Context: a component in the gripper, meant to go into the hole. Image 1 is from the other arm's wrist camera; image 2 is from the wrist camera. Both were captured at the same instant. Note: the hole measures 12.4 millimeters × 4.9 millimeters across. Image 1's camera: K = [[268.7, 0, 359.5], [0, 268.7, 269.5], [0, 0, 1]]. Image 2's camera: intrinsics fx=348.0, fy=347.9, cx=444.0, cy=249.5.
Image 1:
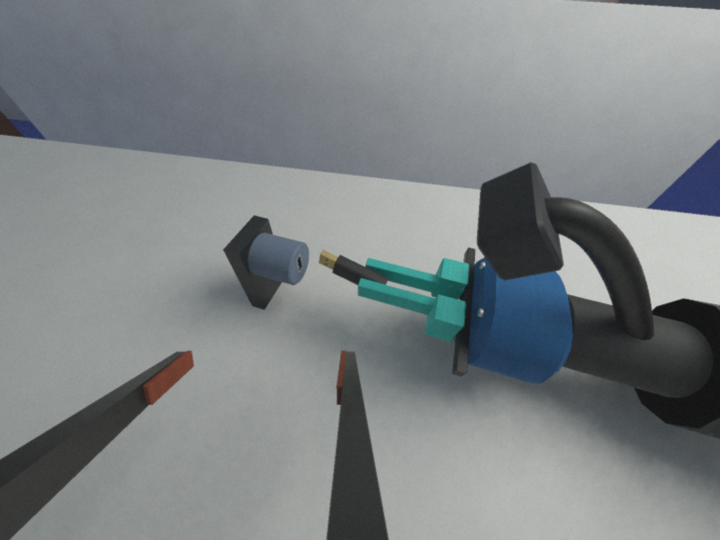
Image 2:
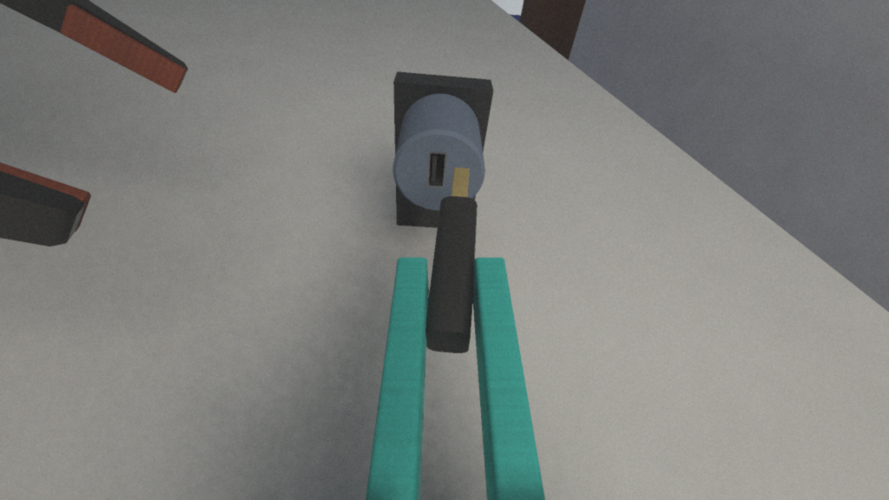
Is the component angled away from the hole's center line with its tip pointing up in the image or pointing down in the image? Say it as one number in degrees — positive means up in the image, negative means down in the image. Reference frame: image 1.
11
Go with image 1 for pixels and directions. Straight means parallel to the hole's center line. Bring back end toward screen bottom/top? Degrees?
Toward screen top, 11°
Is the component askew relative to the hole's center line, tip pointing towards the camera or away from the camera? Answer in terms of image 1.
towards
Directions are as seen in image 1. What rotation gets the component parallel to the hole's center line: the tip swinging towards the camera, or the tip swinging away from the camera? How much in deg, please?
away, 8°
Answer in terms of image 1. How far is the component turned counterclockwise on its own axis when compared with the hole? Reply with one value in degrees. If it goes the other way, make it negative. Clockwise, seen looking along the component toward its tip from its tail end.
4
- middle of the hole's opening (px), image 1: (299, 263)
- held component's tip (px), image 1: (320, 256)
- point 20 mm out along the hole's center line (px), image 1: (326, 270)
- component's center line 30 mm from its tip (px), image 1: (358, 274)
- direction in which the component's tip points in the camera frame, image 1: [-0.90, -0.44, 0.02]
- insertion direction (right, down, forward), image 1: [-0.95, -0.25, 0.17]
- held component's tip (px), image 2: (461, 182)
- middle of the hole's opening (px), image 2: (436, 170)
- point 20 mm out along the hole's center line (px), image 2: (435, 205)
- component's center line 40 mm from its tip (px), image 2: (450, 303)
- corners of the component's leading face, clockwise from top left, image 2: (454, 166), (469, 167), (467, 196), (453, 195)
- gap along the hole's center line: 13.3 mm
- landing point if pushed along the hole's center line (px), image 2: (460, 160)
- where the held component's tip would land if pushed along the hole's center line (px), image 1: (303, 251)
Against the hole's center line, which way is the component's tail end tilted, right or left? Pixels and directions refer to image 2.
left
